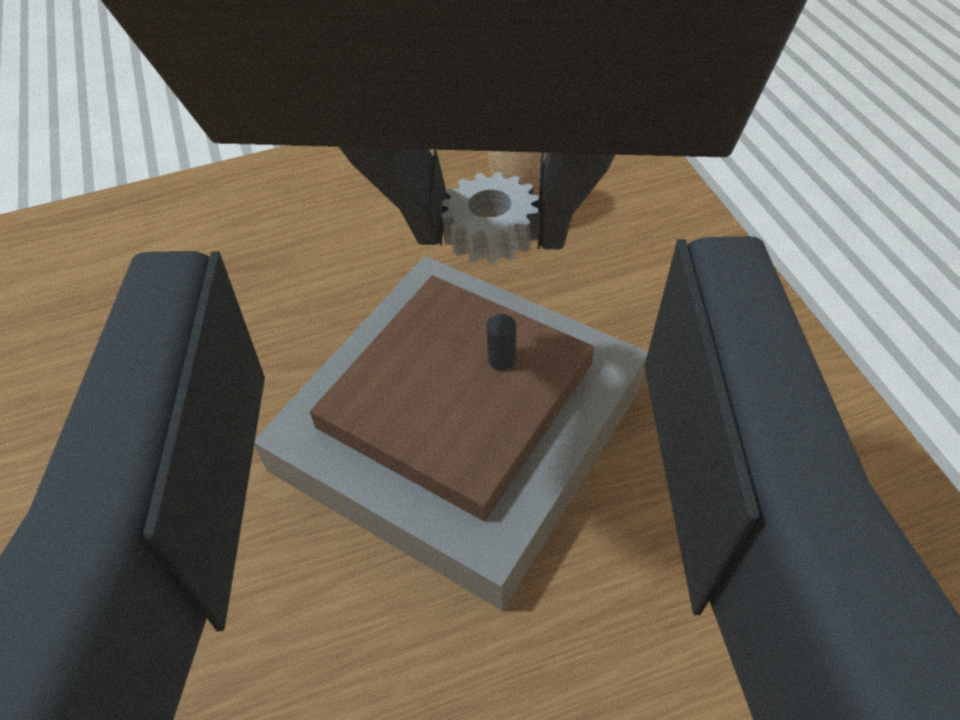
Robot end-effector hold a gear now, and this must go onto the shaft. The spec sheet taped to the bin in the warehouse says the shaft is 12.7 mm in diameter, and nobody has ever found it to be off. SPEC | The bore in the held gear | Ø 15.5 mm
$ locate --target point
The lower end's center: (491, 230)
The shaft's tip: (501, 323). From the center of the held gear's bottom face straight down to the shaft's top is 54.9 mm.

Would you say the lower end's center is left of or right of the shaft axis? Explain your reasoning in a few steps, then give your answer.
Lower end at (491, 230), shaft at (501, 323)
Gap along the axis ≈ 54.9 mm
Pushed straight on, it lands at (495, 328)
Its miss has a component of 6.0 px left
Scale that way ≈ 2.39 px/mm
Offset = 6.0 / 2.39 = 2.5 mm
Final answer: Left
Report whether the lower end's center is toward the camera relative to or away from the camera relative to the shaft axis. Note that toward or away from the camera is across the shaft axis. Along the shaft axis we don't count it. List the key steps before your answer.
Lower end at (491, 230), shaft at (501, 323)
Gap along the axis ≈ 54.9 mm
Pushed straight on, it lands at (495, 328)
Its miss has a component of 5.0 px toward the camera
Scale that way ≈ 1.82 px/mm
Offset = 5.0 / 1.82 = 2.7 mm
Final answer: Toward
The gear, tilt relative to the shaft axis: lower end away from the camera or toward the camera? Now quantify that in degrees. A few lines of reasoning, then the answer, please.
If it were straight, the gear would be seen about 47° from end-on
It's seen about 49° from end-on
Its top leans 49 - 47 = 2° away from the camera, so its lower end points toward the camera
Final answer: 2° toward
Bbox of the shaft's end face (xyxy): [489, 314, 513, 332]
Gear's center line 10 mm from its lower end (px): (490, 209)
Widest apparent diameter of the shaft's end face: 24 px
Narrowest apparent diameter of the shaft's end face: 18 px
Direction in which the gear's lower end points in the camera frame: [0.06, 0.64, 0.77]
